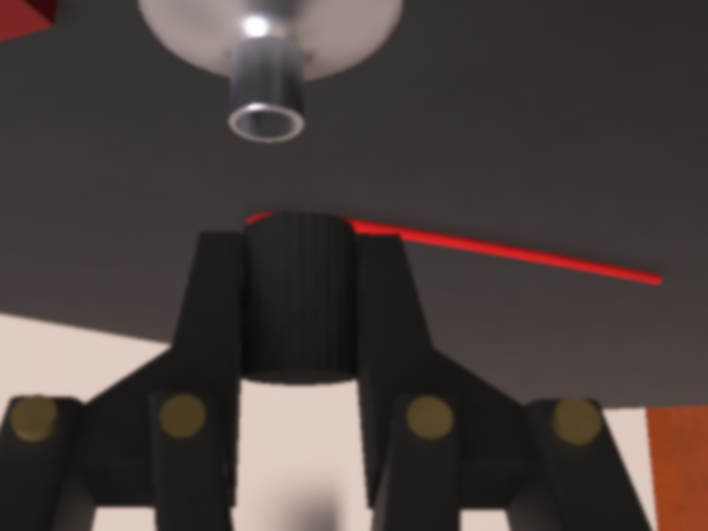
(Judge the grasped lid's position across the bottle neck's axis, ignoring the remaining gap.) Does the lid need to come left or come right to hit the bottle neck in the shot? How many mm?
Left, 4.9 mm
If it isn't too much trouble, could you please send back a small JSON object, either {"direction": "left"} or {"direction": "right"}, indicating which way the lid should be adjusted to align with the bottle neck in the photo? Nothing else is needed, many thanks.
{"direction": "left"}
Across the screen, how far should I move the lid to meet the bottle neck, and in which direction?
4.9 mm to the left
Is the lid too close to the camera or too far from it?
Too far
